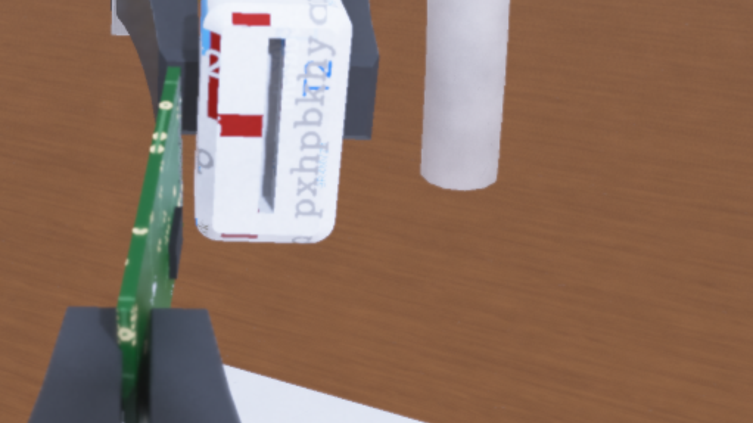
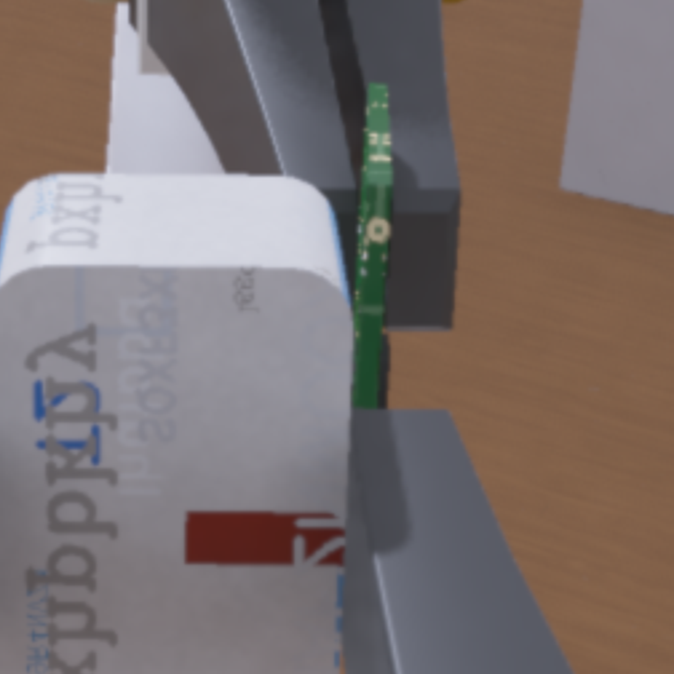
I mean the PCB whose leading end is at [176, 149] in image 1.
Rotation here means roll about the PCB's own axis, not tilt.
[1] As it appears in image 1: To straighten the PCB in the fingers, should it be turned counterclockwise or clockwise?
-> Clockwise
